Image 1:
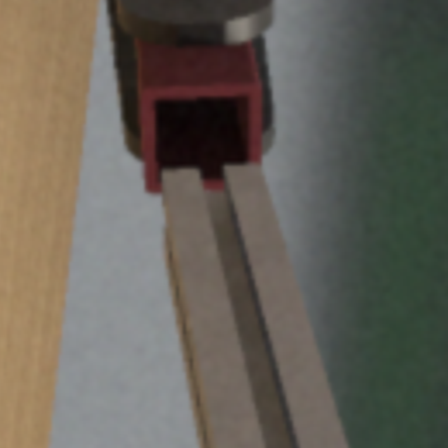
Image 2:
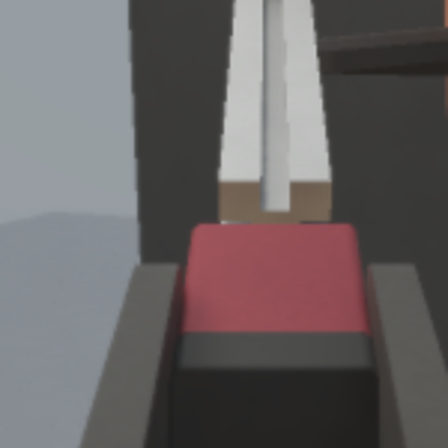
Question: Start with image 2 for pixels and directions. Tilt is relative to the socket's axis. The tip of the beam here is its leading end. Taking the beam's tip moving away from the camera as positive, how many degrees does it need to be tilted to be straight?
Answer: -3°
